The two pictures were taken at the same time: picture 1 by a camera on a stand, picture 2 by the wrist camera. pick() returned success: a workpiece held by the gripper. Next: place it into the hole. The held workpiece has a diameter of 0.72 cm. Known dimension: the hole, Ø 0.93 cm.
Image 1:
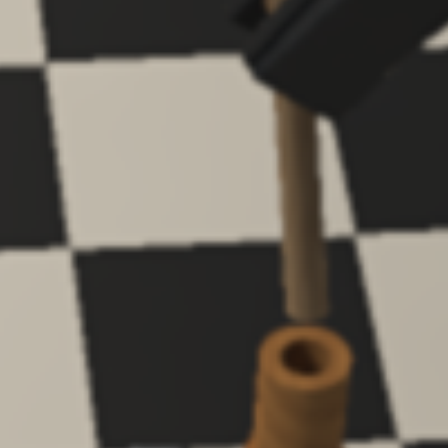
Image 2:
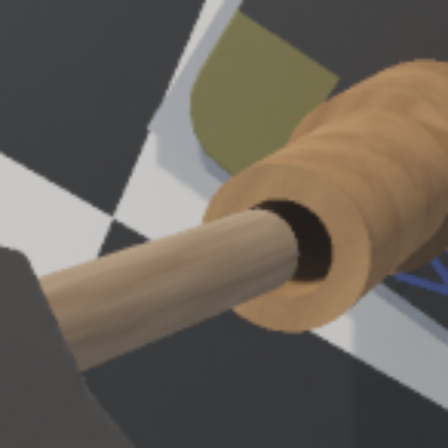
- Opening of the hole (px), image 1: (305, 357)

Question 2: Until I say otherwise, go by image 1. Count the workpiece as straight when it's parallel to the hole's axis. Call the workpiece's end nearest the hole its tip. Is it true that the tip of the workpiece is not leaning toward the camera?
No

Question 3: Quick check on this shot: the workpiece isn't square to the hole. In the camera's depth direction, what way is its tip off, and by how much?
Toward the camera, 2°
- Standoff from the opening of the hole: 9.3 mm

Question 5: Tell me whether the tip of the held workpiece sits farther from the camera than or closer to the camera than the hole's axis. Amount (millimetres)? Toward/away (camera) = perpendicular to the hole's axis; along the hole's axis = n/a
2.6 mm farther

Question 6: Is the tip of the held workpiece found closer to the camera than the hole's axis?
No
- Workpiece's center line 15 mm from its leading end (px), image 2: (174, 281)
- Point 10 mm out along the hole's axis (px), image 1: (309, 316)
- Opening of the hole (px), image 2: (282, 248)
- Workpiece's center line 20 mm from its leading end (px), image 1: (302, 221)

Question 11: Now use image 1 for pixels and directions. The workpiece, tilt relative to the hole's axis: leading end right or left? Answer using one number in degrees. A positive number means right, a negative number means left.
6
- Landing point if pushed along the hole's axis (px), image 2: (295, 224)
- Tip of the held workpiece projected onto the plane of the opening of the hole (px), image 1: (304, 346)
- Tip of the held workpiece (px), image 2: (258, 250)
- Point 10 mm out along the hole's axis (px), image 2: (241, 277)
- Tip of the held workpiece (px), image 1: (307, 308)
